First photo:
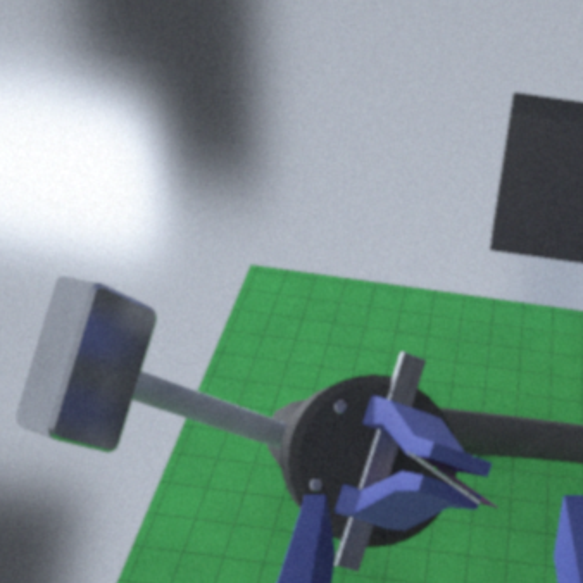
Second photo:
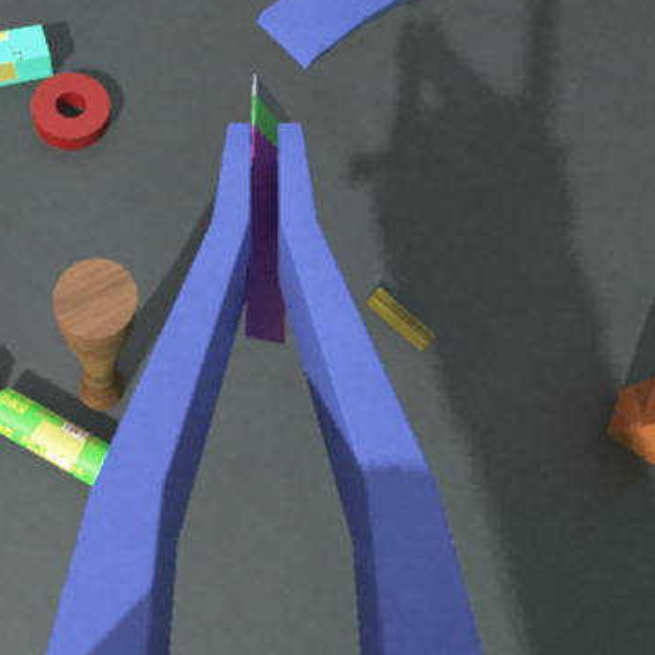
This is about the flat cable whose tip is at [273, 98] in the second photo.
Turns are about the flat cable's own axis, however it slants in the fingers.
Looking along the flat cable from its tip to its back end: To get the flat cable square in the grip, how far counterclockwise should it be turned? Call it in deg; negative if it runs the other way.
18
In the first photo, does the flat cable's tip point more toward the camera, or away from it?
Toward
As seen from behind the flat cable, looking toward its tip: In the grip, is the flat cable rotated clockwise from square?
No
